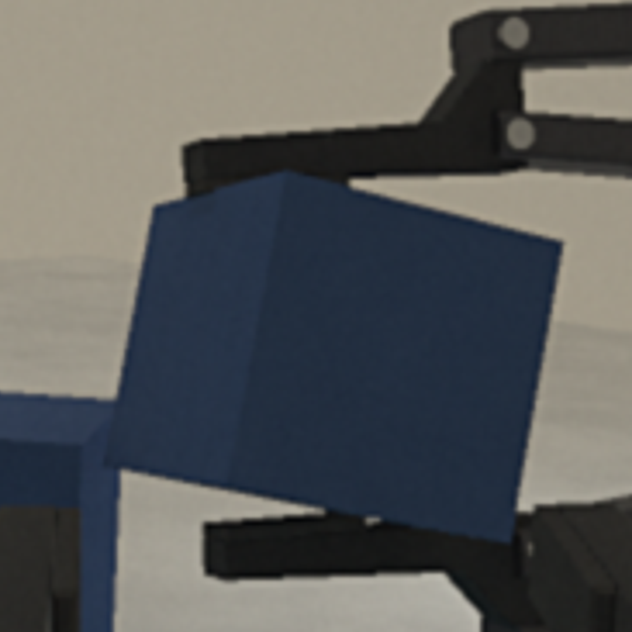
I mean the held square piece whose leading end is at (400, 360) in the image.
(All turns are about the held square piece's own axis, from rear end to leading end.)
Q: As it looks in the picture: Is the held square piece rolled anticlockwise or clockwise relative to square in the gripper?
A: Clockwise
